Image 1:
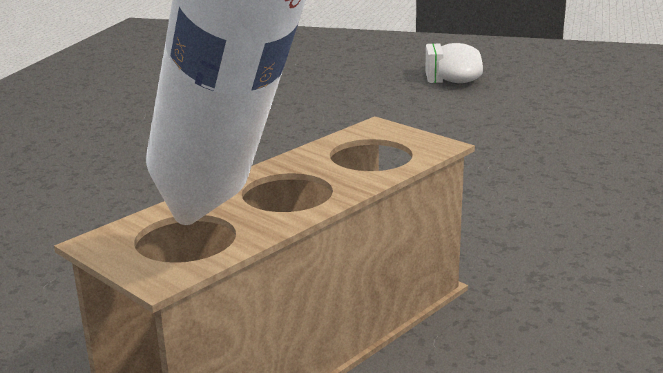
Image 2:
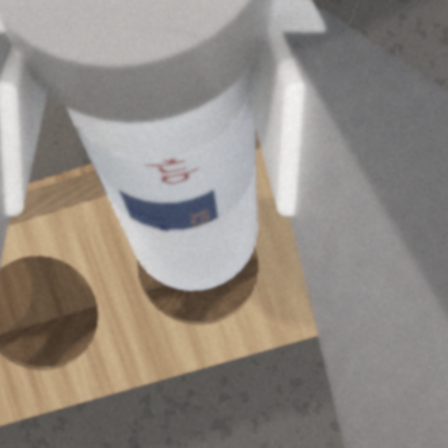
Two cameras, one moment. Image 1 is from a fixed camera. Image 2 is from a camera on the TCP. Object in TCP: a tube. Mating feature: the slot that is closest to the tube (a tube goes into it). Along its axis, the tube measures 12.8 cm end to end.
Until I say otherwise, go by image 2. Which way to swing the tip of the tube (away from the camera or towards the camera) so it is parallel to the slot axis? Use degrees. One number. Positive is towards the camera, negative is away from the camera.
31.5

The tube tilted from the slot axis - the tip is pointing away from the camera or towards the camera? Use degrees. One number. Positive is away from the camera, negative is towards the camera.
31.5

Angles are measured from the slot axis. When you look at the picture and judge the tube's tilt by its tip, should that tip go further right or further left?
The tip should go further left.

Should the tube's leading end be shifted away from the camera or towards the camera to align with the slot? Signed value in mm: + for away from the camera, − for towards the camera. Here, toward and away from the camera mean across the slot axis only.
5

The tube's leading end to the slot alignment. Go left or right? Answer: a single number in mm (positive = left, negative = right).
1
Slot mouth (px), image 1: (185,237)
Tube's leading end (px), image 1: (185,215)
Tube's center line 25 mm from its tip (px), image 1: (199,158)
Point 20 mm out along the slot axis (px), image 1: (178,172)
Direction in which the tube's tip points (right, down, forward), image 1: [-0.27, 0.60, 0.75]
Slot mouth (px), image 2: (197,266)
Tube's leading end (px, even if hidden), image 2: (200,257)
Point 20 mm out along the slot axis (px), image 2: (195,294)
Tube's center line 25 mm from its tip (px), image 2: (192,224)
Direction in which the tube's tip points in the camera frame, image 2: [0.12, 0.43, 0.89]
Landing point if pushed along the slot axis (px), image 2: (201,245)
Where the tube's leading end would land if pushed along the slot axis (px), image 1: (188,245)
